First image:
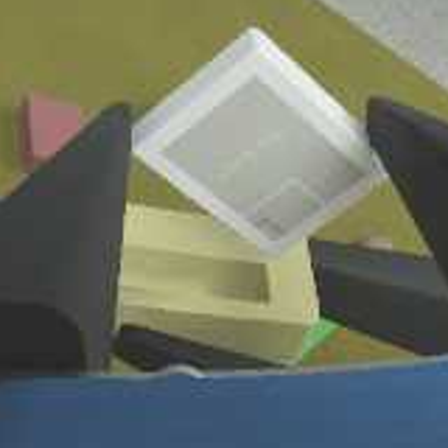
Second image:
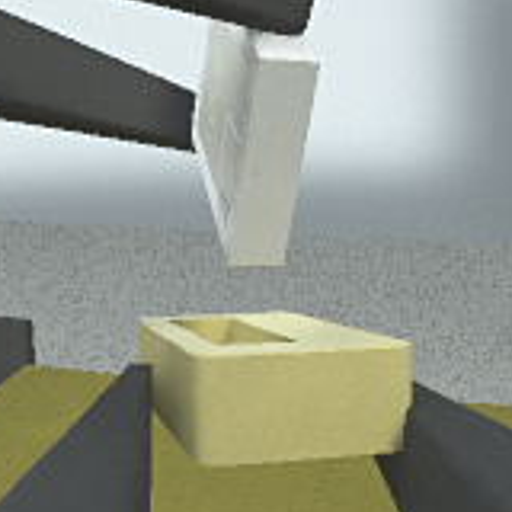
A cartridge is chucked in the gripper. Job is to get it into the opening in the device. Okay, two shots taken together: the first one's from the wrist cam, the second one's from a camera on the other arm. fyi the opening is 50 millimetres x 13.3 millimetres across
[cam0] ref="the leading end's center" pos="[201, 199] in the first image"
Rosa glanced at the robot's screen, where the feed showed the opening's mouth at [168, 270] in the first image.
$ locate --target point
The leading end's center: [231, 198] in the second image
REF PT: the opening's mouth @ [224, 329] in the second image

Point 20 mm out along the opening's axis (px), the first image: [187, 212]
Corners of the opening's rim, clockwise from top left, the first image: [66, 234], [265, 263], [271, 303], [61, 274]
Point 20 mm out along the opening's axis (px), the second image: [222, 218]
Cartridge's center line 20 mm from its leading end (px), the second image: [247, 95]
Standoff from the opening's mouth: 23.4 mm
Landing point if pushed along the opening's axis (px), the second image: [234, 330]
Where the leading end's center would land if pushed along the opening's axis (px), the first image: [178, 268]

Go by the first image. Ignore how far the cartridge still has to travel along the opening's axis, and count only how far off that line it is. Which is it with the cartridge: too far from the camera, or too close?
Too far from the camera, 1.9 mm.

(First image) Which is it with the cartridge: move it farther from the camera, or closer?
Move it closer to the camera, 1.9 mm.

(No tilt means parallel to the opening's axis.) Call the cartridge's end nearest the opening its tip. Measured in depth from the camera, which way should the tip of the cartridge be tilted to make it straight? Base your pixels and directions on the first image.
Away from the camera

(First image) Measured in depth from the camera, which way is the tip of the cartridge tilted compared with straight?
Toward the camera

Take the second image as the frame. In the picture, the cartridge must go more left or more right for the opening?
More left

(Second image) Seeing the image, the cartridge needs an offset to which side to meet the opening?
The left
